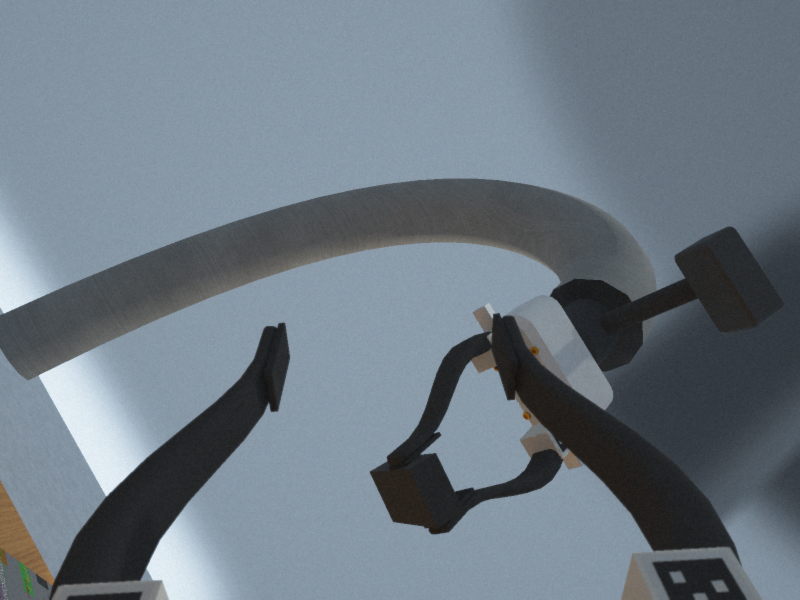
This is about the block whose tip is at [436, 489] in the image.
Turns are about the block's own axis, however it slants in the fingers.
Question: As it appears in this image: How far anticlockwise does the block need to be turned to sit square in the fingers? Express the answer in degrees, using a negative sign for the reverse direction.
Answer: 6

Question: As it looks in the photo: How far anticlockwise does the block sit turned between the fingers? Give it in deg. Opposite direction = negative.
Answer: -6
